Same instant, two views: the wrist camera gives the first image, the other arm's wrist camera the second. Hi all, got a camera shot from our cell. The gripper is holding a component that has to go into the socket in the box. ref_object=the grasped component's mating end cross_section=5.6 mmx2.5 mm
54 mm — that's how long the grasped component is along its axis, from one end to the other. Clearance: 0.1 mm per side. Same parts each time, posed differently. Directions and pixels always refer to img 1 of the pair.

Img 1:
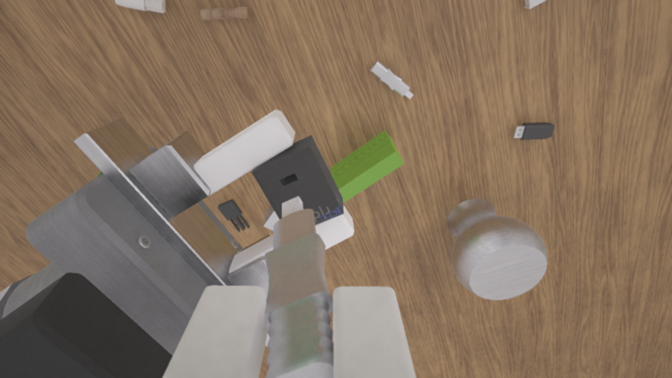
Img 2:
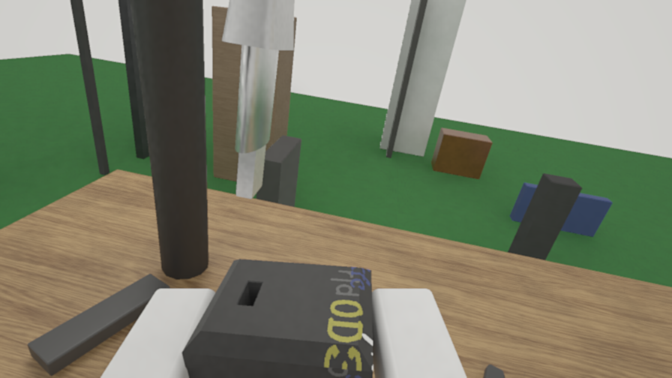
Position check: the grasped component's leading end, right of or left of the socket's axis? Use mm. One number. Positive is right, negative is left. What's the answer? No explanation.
2.8
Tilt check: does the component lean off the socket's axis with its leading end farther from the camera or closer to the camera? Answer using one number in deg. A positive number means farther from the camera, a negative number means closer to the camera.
-4
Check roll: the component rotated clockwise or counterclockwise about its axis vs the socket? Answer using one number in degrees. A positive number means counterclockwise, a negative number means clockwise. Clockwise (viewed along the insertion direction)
0
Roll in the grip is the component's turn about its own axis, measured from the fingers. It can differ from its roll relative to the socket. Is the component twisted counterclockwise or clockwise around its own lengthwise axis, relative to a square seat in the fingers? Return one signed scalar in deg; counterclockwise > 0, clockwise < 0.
24

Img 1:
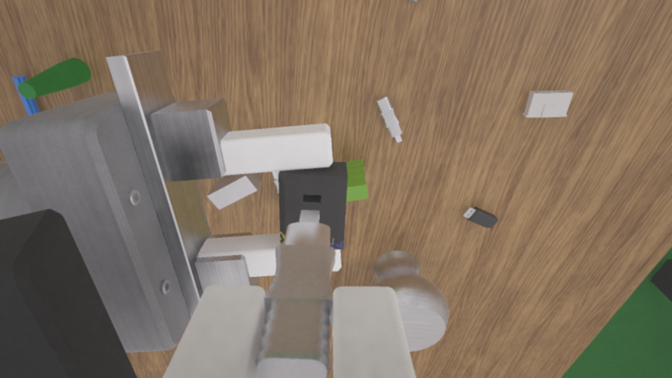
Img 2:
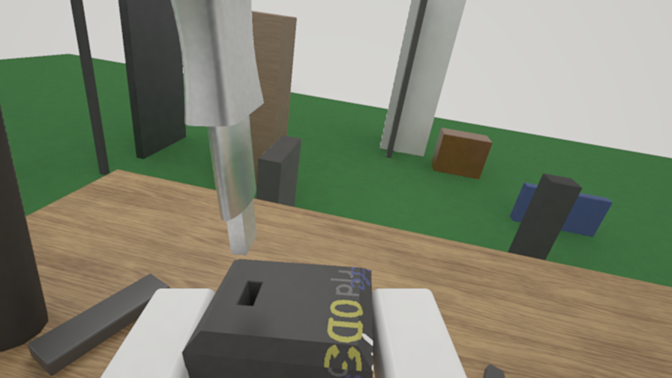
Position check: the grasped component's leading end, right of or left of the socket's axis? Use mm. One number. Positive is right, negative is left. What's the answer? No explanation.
0.0
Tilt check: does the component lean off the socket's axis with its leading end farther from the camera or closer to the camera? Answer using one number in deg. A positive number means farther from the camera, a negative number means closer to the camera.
0
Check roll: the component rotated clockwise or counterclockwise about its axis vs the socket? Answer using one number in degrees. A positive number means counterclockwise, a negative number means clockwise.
0
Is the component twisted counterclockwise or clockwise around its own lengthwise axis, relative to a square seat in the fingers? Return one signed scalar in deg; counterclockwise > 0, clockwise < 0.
-2
